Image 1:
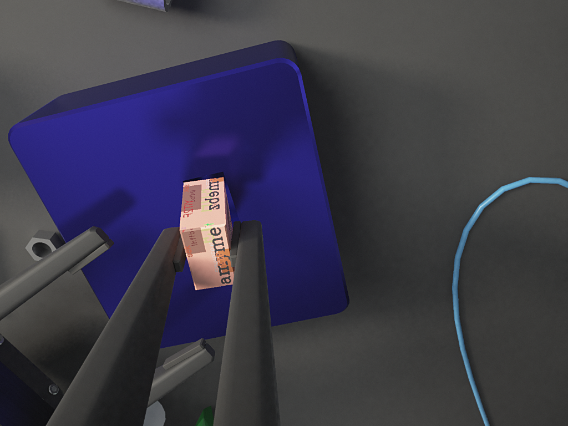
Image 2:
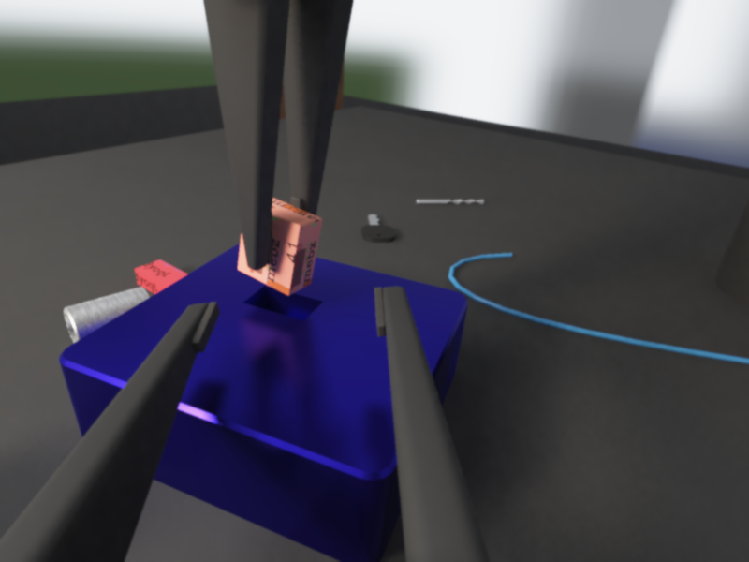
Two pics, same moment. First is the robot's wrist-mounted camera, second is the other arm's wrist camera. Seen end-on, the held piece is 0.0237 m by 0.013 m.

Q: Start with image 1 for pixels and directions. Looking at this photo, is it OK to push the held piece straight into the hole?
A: No. Tilt the held piece's rear end 7.7° left and 4.0° to the near side, pivoting on its leading end. Turn it 8.5° counterclockwise, as seen from its rear end. Move the held piece 1 mm right and 4 mm to the far side. Then slide it straight in.
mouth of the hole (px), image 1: [213, 207]
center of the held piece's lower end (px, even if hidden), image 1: [209, 208]
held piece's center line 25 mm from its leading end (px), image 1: [210, 255]
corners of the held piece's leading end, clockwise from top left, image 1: [185, 182], [222, 177], [232, 231], [198, 236]
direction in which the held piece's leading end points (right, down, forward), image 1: [-0.14, -0.57, 0.81]
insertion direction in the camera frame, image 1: [-0.03, -0.49, 0.87]
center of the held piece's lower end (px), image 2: [274, 277]
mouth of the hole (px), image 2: [283, 302]
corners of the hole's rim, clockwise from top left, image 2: [242, 302], [264, 285], [323, 301], [304, 320]
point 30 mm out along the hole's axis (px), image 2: [281, 227]
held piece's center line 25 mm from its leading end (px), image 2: [283, 214]
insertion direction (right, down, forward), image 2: [-0.07, 0.88, 0.48]
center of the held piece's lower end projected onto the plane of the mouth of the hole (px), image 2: [274, 298]
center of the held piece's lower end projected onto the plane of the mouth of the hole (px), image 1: [212, 196]

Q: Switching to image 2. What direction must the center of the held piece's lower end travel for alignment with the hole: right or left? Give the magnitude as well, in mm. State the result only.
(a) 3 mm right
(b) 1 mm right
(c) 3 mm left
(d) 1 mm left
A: a

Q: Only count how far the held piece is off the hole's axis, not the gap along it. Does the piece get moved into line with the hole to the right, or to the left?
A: right
